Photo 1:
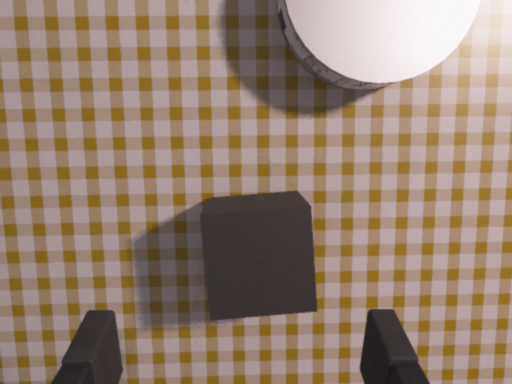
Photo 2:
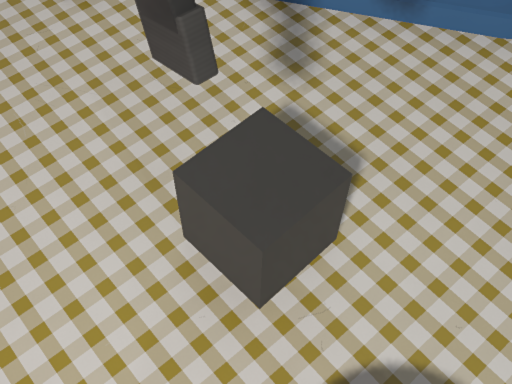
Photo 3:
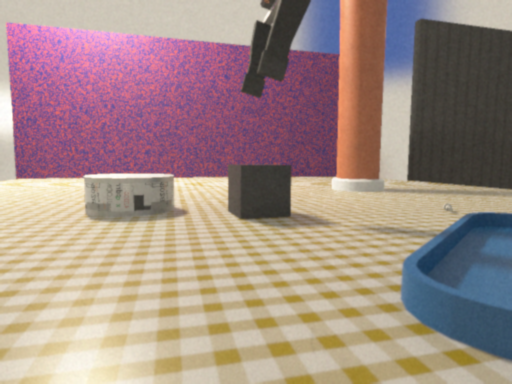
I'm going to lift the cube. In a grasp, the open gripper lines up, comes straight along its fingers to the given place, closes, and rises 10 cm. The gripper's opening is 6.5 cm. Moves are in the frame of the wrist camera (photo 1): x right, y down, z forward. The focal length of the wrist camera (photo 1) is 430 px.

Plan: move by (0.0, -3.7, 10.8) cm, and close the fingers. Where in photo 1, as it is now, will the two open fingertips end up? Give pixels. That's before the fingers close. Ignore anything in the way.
(185, 197) and (310, 198)

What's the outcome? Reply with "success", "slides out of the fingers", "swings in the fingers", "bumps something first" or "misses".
success

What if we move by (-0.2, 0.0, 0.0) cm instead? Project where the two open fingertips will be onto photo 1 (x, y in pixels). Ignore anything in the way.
(113, 341) and (357, 339)
